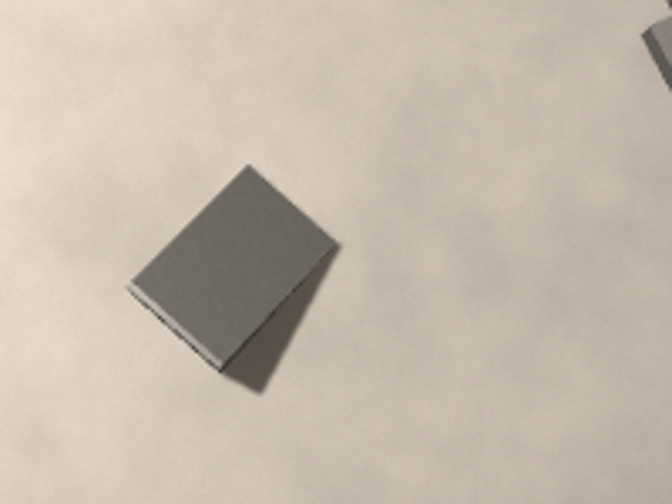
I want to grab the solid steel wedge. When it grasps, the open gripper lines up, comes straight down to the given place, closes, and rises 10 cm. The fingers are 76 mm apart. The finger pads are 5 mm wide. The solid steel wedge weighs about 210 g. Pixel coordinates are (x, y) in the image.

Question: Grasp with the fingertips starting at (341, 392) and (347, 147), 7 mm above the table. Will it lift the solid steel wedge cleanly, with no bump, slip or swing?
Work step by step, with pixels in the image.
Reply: Way in: clear.
Between the pads: nothing. They close 5 mm short of it.
Answer: No
